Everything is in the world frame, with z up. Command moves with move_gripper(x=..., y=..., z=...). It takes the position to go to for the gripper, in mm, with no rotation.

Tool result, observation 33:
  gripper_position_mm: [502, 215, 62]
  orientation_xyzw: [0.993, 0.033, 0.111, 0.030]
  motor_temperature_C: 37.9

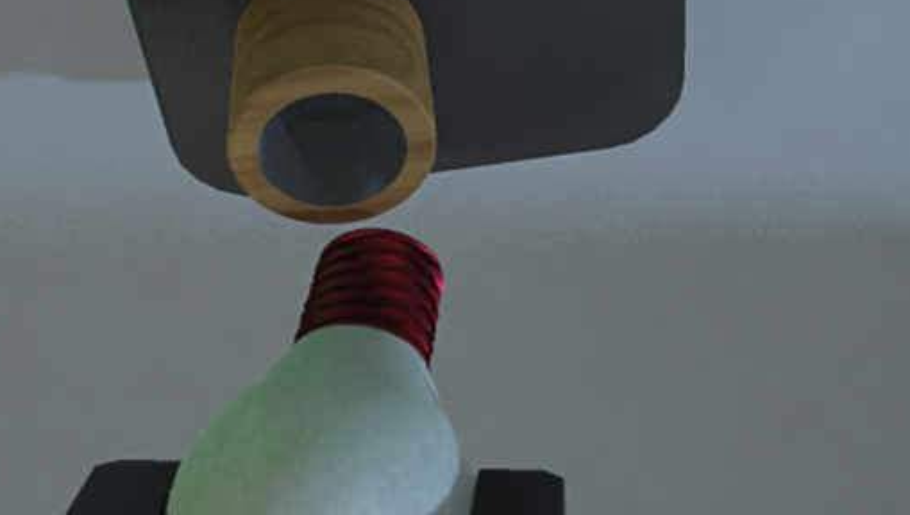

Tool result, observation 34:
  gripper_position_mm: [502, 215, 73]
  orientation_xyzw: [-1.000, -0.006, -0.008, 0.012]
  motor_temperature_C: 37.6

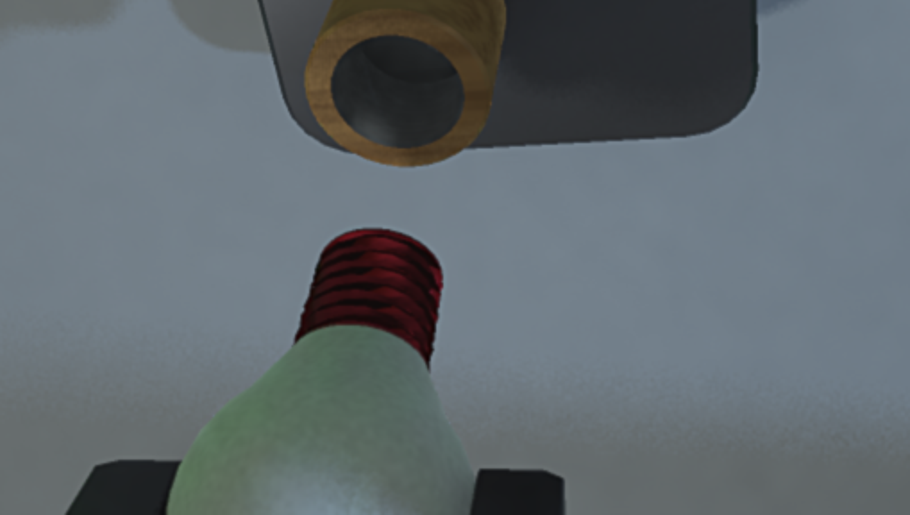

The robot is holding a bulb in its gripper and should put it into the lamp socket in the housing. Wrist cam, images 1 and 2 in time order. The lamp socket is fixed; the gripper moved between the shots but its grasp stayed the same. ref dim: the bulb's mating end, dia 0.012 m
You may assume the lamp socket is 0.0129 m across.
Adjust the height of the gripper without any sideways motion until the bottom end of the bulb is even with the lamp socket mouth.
move_gripper(x=502, y=215, z=61)
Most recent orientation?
[-1.000, -0.006, -0.008, 0.012]
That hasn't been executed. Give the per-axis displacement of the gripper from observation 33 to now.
[0, 0, 11]
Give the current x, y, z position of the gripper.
[502, 215, 73]
